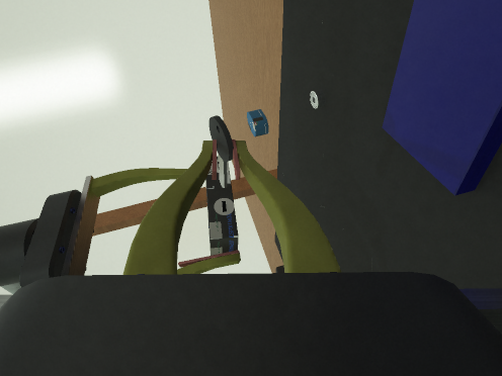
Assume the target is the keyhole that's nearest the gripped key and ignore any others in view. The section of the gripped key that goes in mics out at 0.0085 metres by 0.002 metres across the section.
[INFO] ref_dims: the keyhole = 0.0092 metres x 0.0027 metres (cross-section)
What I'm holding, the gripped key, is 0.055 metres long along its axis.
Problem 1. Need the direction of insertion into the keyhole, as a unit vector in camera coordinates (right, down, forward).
[-0.01, 0.73, 0.69]

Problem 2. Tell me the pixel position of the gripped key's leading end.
(223, 185)

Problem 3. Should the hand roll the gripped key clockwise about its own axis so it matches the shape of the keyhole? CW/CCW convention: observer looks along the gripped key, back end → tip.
Yes

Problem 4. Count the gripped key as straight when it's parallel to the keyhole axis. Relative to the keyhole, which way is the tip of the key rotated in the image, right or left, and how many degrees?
Right, 1.7 degrees

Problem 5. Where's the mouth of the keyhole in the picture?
(224, 206)

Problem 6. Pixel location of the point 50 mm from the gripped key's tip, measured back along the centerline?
(220, 128)

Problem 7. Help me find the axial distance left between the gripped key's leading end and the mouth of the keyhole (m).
0.0269 m

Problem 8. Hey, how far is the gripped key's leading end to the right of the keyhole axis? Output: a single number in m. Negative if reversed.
-0.0008

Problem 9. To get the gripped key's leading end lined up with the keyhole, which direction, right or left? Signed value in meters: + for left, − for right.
-0.0008

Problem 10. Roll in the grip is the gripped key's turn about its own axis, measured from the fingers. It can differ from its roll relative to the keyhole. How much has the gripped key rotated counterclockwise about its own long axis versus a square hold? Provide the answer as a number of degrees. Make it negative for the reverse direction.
25.0

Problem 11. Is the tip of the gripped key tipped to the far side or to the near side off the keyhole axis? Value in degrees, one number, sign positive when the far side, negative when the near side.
1.2

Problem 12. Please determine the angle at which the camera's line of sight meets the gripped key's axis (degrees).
37.1 degrees

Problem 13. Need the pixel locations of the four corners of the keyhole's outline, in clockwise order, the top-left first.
(221, 201), (225, 200), (226, 211), (222, 212)

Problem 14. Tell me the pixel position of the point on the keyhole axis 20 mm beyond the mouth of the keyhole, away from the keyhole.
(224, 189)

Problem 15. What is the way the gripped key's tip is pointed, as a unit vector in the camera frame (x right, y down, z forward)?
[0.02, 0.71, 0.70]

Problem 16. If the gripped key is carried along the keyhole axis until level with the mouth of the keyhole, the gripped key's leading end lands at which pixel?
(223, 209)

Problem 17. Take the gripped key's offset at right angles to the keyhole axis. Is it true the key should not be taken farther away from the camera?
No

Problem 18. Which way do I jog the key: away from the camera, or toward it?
away

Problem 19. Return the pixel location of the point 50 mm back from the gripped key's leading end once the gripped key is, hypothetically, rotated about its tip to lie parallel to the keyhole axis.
(223, 127)
